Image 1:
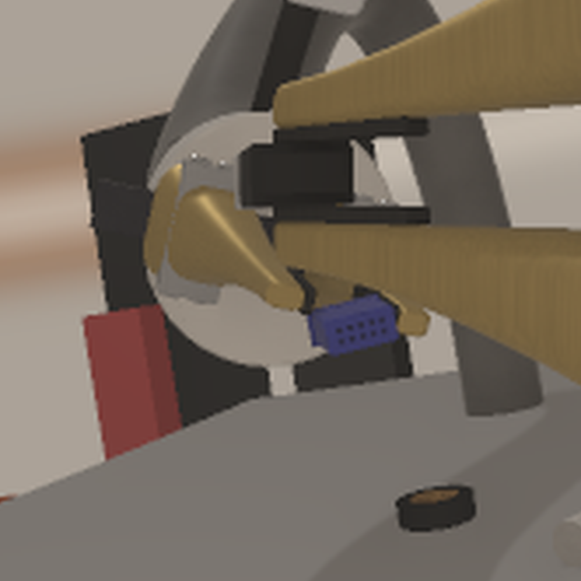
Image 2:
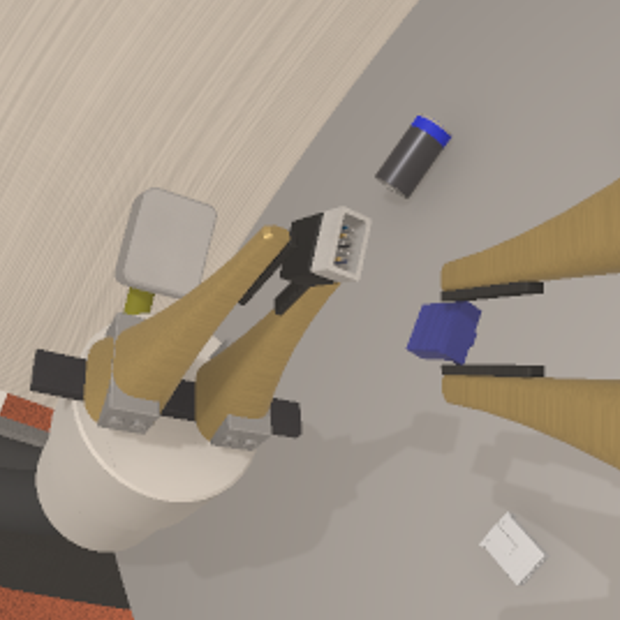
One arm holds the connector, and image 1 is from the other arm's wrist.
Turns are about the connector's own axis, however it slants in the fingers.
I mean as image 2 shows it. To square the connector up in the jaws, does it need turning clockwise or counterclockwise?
Counterclockwise
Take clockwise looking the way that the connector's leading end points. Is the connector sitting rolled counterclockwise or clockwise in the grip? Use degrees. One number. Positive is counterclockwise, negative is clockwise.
-25
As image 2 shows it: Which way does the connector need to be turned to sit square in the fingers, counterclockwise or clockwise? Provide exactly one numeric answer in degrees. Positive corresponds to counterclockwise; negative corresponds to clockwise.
25
